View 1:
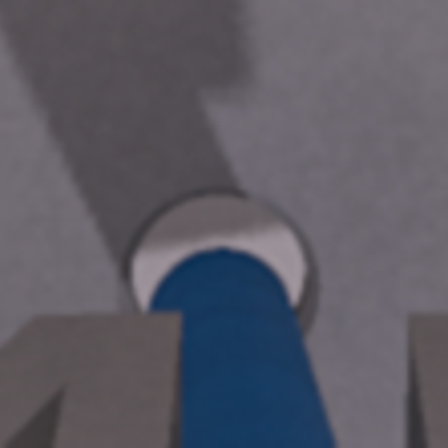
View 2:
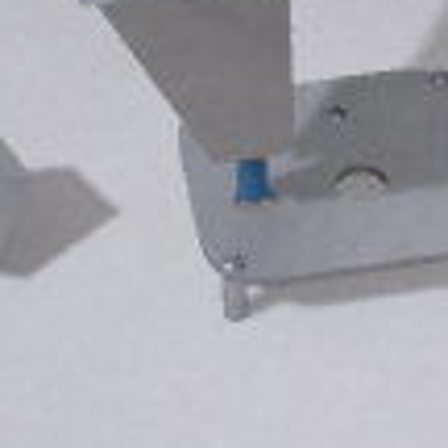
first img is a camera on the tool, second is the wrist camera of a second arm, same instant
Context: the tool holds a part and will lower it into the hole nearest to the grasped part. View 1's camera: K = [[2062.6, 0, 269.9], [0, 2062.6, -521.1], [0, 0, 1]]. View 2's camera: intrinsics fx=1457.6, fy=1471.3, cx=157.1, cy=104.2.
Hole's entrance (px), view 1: (218, 288)
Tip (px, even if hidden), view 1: (218, 316)
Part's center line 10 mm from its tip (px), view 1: (239, 412)
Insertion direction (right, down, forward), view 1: [-0.03, 0.00, 1.00]
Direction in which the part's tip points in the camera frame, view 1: [-0.11, 0.02, 0.99]
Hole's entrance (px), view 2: (255, 198)
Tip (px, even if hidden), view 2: (252, 193)
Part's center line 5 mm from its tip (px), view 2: (252, 177)
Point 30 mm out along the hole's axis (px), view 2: (251, 90)
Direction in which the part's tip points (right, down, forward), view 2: [0.04, 0.71, 0.71]
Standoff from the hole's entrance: 1.5 mm
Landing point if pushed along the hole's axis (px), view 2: (252, 198)
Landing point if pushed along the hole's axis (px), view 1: (218, 303)
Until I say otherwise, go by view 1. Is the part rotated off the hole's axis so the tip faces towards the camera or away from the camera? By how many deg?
Away, 1 degree
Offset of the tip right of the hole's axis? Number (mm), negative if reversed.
0.0
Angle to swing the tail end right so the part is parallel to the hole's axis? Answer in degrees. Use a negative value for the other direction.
-4
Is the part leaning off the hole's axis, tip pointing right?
No
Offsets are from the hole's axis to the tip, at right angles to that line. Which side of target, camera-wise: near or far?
Far.
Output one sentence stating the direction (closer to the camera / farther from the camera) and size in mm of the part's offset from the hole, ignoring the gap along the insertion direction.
The part is 0.7 mm farther from the camera.
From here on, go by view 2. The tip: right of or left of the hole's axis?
Left
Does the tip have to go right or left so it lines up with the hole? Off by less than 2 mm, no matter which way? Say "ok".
ok
